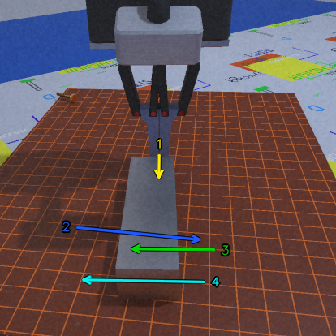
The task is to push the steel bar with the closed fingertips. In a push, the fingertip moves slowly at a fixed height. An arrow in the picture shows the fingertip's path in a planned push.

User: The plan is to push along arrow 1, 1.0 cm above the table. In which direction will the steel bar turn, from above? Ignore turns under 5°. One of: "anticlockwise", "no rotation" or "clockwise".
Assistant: no rotation
